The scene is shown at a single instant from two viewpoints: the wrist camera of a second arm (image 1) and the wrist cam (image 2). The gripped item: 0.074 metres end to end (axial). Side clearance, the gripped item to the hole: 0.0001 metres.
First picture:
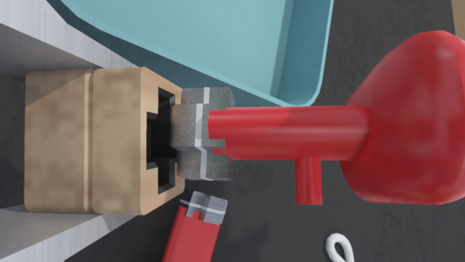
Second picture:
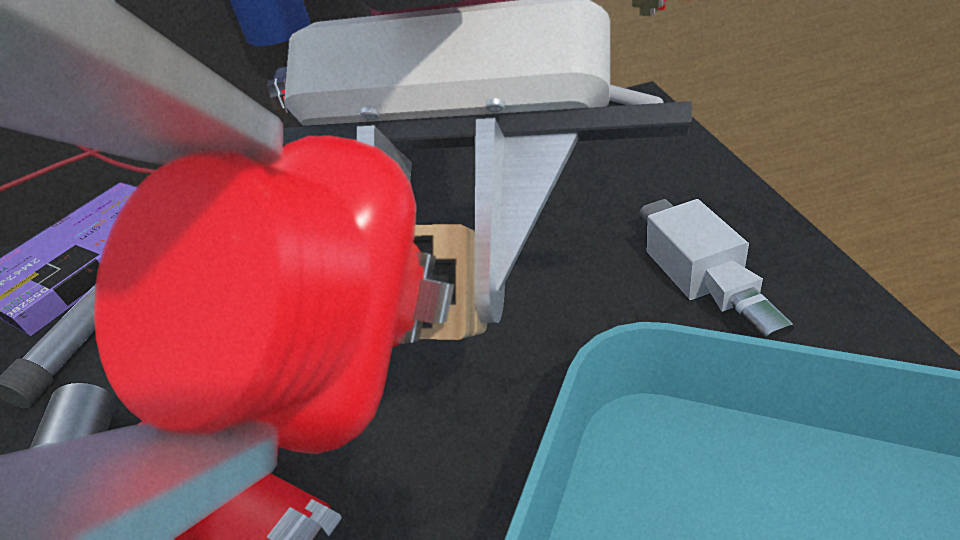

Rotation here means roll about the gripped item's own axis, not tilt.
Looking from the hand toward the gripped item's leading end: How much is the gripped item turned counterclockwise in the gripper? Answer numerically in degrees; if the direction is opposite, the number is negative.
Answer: -11
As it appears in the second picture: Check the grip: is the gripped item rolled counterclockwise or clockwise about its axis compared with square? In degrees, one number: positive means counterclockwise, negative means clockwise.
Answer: -11
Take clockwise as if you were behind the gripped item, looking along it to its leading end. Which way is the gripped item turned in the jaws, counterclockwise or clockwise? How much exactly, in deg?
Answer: Clockwise, 11°
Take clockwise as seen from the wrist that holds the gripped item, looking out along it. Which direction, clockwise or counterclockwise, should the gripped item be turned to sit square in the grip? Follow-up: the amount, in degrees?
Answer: Counterclockwise, 11°
